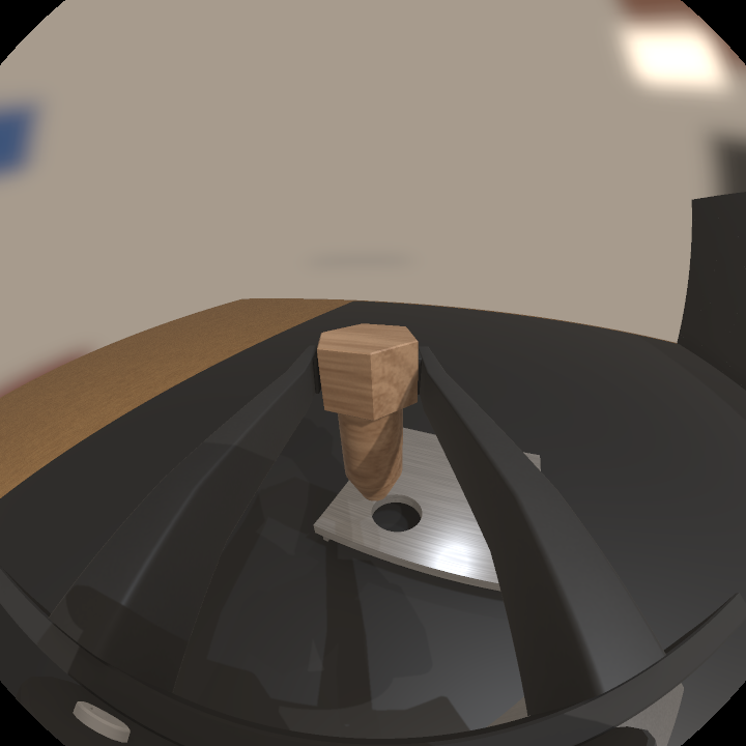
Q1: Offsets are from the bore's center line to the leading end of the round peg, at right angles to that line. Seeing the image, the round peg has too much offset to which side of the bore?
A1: The left

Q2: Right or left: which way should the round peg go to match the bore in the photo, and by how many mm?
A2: Right, 12.0 mm

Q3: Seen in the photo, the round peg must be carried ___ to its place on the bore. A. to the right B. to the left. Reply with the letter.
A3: A

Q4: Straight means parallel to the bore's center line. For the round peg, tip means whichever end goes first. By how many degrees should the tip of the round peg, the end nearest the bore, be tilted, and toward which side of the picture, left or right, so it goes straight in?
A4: 2.3° to the left

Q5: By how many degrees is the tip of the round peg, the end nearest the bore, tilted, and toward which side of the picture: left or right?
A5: 2.3° to the right

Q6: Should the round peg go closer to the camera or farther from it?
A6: Farther
